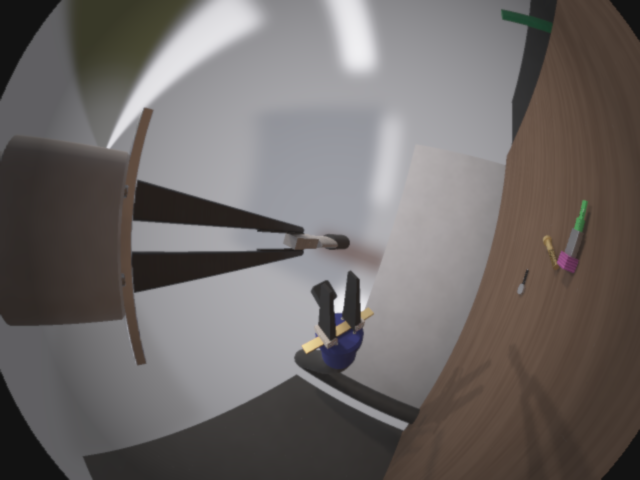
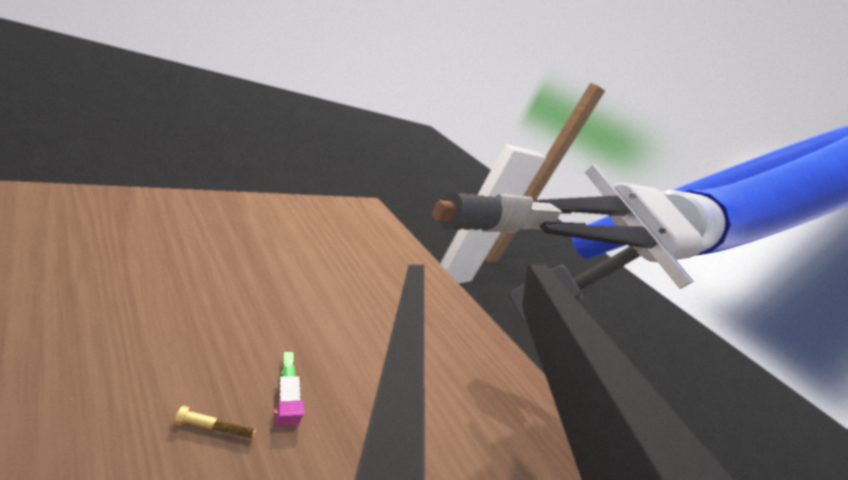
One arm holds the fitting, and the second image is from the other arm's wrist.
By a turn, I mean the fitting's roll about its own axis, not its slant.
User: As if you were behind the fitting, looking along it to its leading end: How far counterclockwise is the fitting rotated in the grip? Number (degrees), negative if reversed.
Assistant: -18
